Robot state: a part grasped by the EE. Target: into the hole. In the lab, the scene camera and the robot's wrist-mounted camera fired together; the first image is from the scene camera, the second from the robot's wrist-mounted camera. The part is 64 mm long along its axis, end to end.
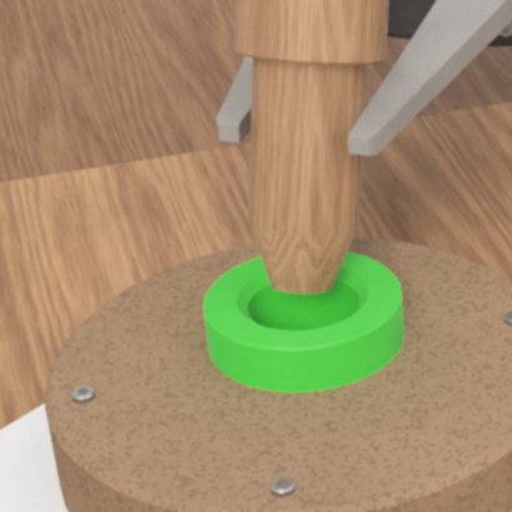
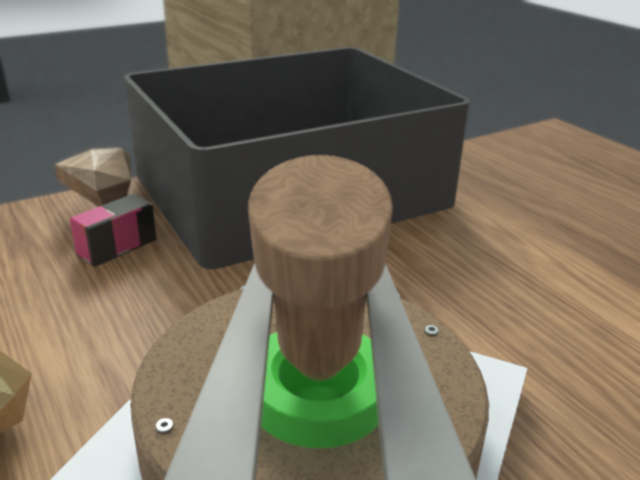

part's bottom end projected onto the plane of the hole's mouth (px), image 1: [302, 295]
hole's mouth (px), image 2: [318, 366]
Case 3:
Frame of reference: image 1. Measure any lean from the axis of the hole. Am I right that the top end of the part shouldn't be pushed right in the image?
Yes
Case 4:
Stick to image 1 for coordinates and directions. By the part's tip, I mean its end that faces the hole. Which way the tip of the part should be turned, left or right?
It should be turned to the right.
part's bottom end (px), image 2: [319, 361]
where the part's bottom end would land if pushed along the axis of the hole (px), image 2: [319, 366]
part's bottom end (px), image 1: [301, 286]
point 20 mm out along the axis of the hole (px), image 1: [294, 209]
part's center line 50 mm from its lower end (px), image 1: [311, 39]
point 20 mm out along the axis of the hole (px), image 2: [320, 309]
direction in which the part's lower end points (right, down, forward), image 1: [-0.07, 0.97, 0.25]
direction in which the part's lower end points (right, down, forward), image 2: [0.00, 0.65, 0.76]
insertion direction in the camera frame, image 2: [-0.02, 0.86, 0.51]
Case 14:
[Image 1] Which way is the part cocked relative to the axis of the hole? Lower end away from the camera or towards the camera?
towards
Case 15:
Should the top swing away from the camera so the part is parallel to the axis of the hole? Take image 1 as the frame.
no
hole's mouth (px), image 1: [302, 296]
